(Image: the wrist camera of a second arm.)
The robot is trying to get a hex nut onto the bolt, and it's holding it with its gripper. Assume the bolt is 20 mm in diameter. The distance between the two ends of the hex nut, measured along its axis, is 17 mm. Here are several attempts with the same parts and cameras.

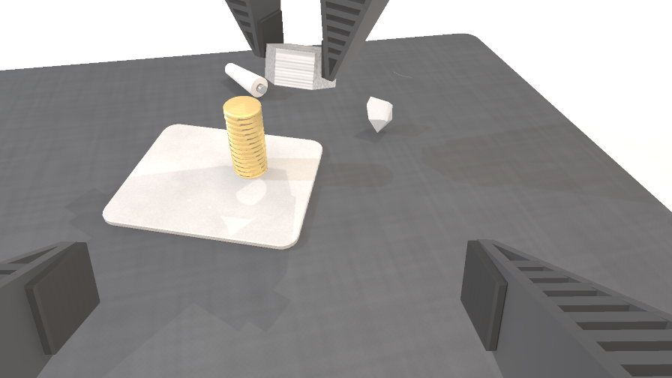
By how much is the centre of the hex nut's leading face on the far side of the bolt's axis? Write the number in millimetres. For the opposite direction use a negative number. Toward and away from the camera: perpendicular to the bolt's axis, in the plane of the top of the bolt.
4.1

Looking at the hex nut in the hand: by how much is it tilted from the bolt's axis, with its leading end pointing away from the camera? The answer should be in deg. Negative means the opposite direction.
-19.7
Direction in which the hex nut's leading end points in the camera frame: [-0.11, 0.91, 0.40]

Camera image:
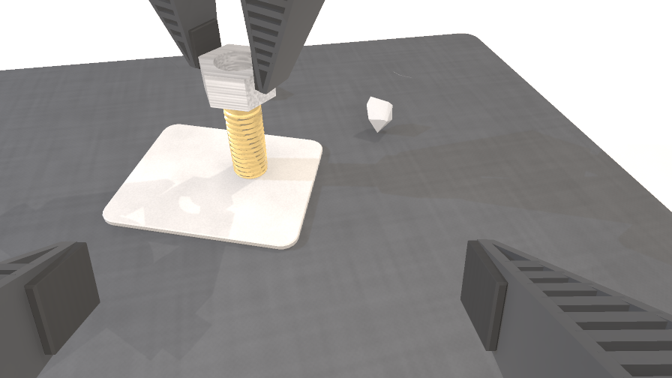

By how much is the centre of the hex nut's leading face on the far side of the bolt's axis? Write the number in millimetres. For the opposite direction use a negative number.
0.0

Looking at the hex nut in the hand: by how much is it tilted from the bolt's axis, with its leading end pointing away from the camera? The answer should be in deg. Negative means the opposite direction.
0.0
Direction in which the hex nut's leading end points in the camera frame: [-0.03, 0.71, 0.70]

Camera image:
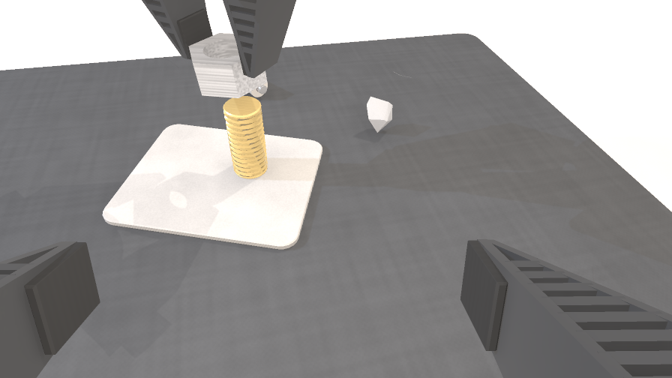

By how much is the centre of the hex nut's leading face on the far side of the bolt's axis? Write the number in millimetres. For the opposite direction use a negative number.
6.2

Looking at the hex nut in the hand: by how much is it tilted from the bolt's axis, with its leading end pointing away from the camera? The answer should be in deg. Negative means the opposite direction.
-1.0
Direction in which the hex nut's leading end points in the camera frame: [0.03, 0.72, 0.70]

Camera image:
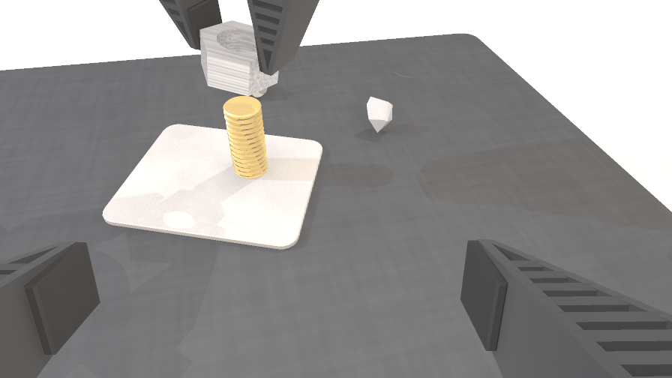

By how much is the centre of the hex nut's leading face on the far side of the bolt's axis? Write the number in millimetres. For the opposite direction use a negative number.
-3.9

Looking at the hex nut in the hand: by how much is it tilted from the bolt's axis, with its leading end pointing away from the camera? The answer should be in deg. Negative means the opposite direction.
4.0
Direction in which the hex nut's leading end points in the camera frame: [-0.19, 0.68, 0.71]
